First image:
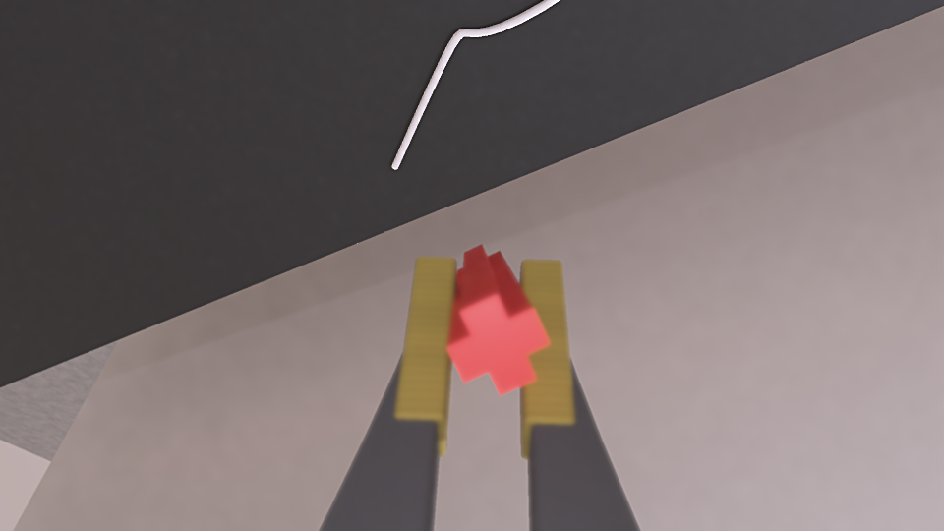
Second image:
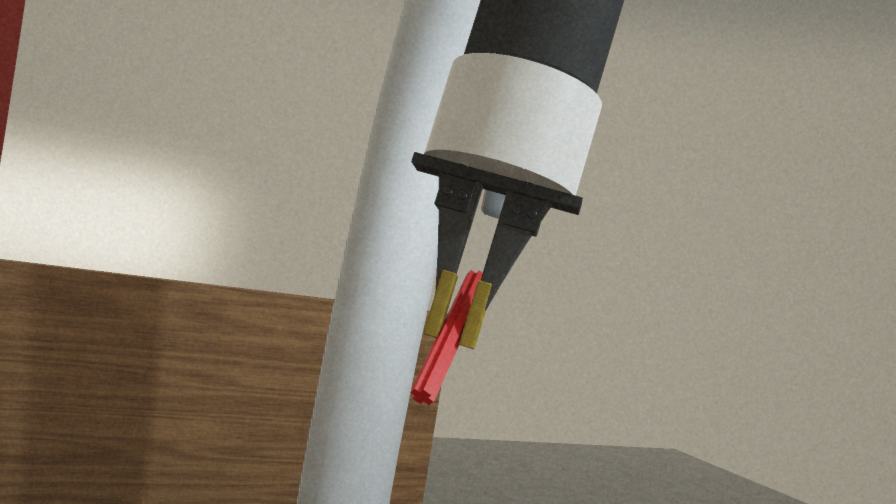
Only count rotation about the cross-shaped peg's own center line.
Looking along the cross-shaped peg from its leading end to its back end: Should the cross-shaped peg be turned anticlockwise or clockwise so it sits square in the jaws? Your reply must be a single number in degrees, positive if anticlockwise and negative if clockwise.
+26
